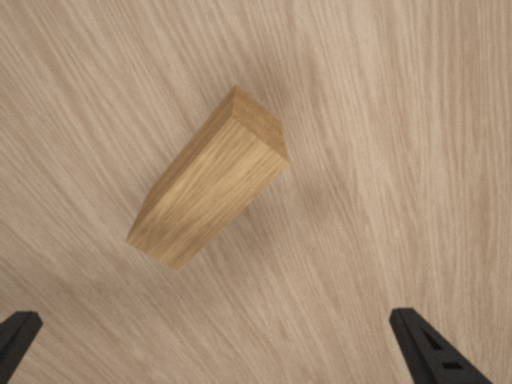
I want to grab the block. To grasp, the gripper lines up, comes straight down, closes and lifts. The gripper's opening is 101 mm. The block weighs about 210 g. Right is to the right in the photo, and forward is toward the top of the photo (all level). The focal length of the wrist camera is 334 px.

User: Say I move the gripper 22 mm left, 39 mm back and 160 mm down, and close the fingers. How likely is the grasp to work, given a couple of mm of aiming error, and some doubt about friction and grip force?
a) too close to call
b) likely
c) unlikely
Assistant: b

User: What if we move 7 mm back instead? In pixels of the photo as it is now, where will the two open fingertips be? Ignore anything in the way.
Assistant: (49, 331) and (385, 328)

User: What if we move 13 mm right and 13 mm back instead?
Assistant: (99, 344) and (422, 341)
